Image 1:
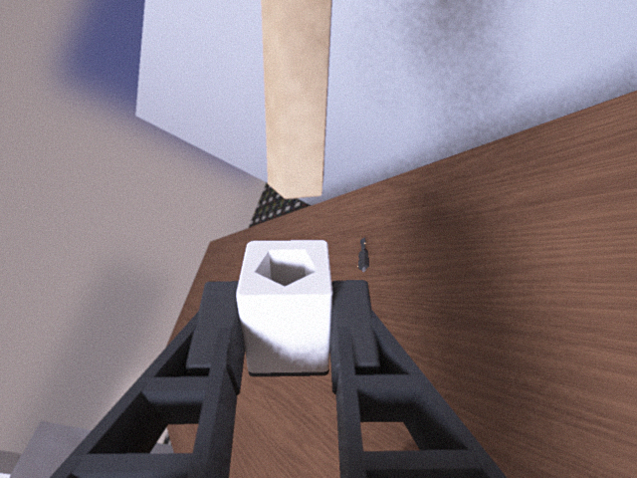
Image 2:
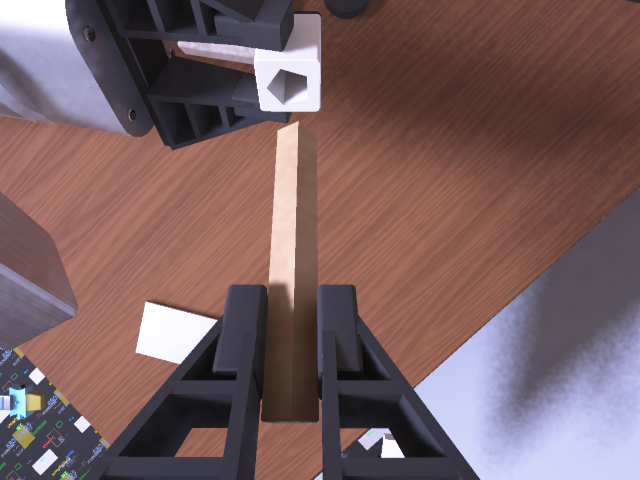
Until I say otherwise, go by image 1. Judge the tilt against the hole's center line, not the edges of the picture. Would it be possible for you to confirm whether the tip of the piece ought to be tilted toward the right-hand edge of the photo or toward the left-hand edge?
It ought to be tilted toward the right-hand edge.
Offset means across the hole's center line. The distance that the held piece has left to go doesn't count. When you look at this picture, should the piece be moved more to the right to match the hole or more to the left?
left
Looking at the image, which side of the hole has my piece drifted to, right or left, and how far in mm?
Right, 4 mm
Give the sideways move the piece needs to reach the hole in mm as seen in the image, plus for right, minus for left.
-4 mm
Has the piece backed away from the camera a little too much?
Yes
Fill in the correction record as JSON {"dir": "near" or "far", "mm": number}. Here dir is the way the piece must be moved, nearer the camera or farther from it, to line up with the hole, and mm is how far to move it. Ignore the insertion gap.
{"dir": "near", "mm": 3}
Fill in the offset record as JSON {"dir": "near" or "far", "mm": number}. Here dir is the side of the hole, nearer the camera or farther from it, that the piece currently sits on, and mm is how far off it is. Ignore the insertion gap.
{"dir": "far", "mm": 3}
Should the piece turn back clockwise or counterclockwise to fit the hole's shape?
counterclockwise
